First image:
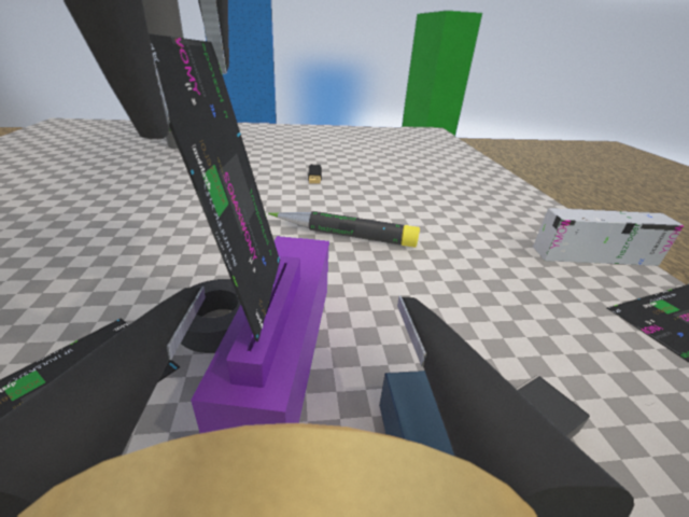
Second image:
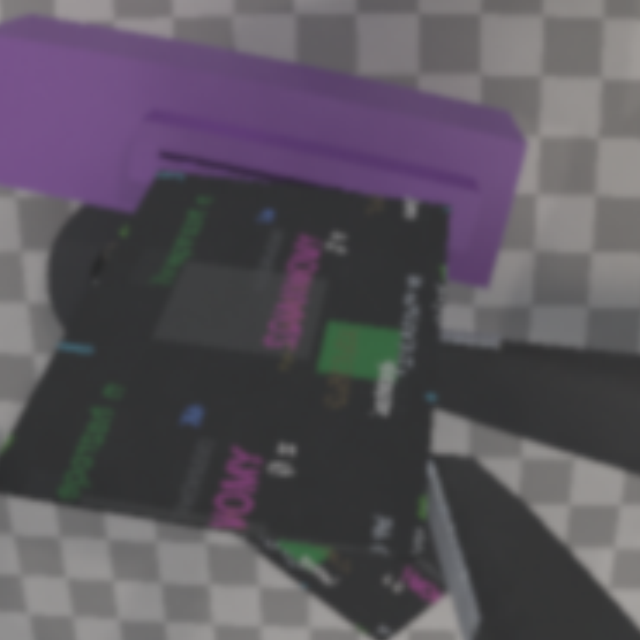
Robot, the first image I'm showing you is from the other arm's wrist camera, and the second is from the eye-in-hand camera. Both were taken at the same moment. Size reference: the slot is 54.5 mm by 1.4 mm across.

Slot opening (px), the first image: (270, 299)
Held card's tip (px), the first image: (270, 294)
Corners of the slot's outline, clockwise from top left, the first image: (283, 263), (287, 263), (251, 348), (247, 348)
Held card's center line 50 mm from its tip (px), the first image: (226, 168)
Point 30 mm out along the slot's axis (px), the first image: (265, 231)
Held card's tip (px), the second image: (303, 187)
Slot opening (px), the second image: (303, 184)
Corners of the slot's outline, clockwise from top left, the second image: (164, 152), (443, 212), (442, 219), (163, 159)
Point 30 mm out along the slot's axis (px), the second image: (287, 230)
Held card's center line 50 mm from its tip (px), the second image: (250, 348)
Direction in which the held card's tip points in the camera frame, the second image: [0.14, -0.59, 0.79]
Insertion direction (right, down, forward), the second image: [0.07, -0.39, 0.92]
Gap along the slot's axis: 2.5 mm
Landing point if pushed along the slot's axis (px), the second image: (304, 183)
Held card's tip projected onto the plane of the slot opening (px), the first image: (270, 299)
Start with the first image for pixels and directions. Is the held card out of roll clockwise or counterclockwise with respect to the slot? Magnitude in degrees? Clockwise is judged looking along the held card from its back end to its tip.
Counterclockwise, 7°
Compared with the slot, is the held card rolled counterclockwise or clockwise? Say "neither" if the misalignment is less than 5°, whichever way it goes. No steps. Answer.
Counterclockwise
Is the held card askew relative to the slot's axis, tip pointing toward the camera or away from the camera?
Toward
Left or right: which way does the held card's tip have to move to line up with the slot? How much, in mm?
Left, 0.1 mm
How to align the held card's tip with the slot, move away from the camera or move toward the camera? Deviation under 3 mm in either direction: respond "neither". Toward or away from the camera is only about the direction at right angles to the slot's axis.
neither
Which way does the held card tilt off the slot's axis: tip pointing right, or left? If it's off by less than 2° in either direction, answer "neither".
Right
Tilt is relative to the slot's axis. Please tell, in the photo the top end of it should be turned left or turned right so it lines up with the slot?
right
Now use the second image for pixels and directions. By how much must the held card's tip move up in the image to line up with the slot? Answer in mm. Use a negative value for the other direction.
-0.1
